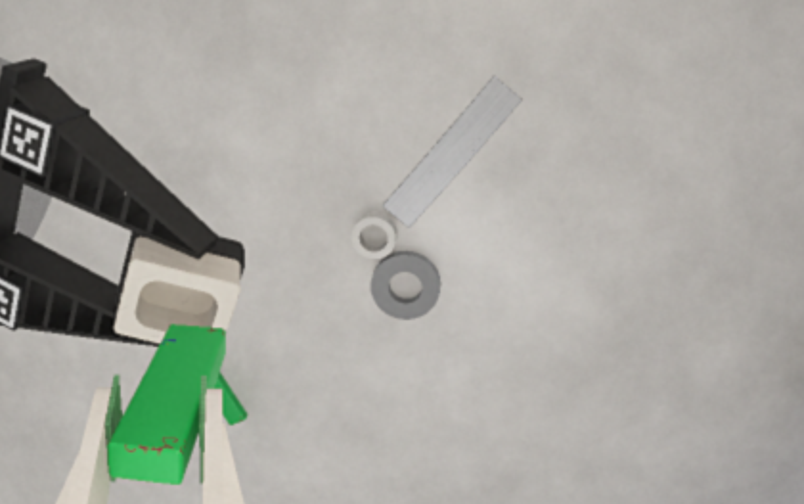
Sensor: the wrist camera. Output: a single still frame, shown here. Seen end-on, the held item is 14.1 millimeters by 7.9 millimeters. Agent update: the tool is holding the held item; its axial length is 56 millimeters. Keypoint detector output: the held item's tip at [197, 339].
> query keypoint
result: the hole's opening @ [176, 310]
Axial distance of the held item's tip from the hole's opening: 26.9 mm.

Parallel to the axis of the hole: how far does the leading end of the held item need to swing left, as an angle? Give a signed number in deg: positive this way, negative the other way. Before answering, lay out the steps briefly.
Leading end at [197, 339]
50 mm back along its center line: [151, 448]
If it were straight, that would be at [190, 481]
The difference has a component of 40.9 px left
At about 5.24 px/mm, that's 40.9 / 5.24 = 7.8 mm
Its rear end leans asin(7.8 / 50) = 9° that way, so its leading end points right
So: +9

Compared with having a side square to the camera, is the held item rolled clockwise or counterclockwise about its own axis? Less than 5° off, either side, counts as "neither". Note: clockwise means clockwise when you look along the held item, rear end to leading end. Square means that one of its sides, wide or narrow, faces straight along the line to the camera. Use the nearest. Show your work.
Across its leading end, its midline runs from [170, 337] to [223, 342]
Square to the camera, that would run from [172, 329] to [222, 350]
So it's rolled about 20° counterclockwise
So: counterclockwise

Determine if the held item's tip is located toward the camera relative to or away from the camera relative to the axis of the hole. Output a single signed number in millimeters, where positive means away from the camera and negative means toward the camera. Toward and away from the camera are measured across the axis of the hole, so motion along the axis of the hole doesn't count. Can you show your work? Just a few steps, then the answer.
Leading end at [197, 339], hole at [176, 310]
Gap along the axis ≈ 26.9 mm
Pushed straight in, it lands at [200, 285]
Its miss has a component of 26.8 px toward the camera
Scale that way ≈ 3.12 px/mm
Offset = 26.8 / 3.12 = 8.6 mm
So: -8.6

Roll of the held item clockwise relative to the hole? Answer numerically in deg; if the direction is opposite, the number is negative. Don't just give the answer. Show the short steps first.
Across its leading end, its midline runs from [170, 337] to [223, 342]
Matched to the hole, that would run from [171, 331] to [222, 348]
So it's rolled about 15° counterclockwise
So: -15

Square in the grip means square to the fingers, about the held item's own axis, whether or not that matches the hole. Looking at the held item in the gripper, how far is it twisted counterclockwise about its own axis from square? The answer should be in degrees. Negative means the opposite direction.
-1

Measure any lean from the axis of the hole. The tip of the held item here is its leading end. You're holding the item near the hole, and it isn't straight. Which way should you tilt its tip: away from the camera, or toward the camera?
toward

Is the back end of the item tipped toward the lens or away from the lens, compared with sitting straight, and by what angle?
Toward the lens, 8°
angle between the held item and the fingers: 12°
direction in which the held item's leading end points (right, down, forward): [0.15, -0.23, 0.96]
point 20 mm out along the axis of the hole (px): [172, 350]
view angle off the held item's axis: 27°
